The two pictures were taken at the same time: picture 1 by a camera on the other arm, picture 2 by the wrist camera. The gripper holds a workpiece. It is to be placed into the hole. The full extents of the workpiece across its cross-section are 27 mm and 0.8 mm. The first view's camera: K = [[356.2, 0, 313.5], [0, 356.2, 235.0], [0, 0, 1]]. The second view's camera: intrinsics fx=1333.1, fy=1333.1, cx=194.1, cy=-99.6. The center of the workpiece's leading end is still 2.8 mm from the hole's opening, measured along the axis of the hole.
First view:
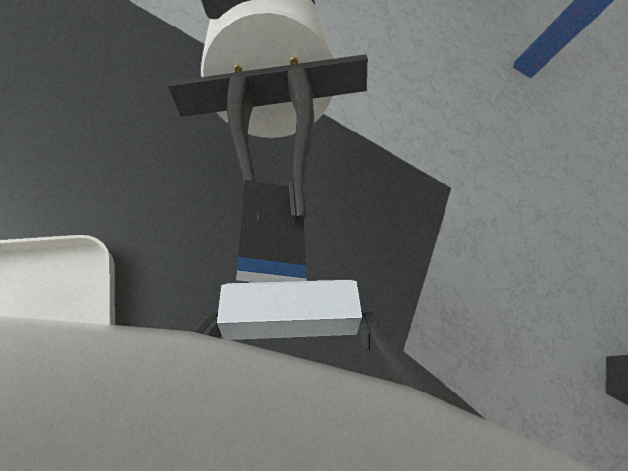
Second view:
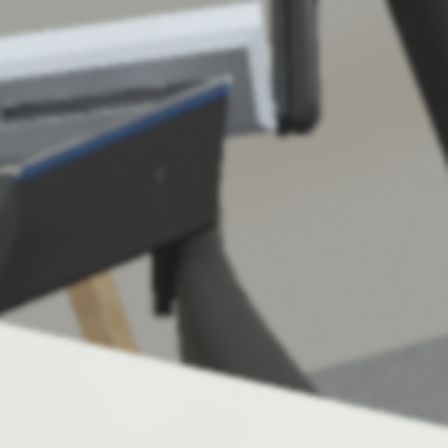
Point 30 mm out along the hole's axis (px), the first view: [277, 226]

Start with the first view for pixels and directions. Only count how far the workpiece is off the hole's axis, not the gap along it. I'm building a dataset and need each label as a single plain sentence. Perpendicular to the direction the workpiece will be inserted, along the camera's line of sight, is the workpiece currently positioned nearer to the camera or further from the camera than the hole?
It is positioned further from the camera.

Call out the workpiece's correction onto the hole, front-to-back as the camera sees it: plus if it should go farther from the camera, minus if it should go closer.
-1.7 mm
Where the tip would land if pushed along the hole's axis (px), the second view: [130, 112]
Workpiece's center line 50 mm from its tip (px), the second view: [70, 274]

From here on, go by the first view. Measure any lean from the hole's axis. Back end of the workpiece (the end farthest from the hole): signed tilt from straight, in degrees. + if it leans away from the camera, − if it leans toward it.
-2°

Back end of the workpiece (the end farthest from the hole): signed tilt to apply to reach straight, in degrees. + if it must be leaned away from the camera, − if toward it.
2°
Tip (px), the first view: [272, 284]
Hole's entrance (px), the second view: [113, 101]
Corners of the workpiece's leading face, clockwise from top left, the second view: [29, 157], [225, 74], [228, 80], [32, 163]
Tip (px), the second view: [128, 119]
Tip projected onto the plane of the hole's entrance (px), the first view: [272, 290]
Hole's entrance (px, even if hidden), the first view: [277, 288]

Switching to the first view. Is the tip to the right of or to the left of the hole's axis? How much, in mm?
Left, 1.8 mm

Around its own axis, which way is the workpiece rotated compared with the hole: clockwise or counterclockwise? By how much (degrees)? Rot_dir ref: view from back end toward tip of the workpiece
Counterclockwise, 15°
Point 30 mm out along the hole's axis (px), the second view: [83, 184]

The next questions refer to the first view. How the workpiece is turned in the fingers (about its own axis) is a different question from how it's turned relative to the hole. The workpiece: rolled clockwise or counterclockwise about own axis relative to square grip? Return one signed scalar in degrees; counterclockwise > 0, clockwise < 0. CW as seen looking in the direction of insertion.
23
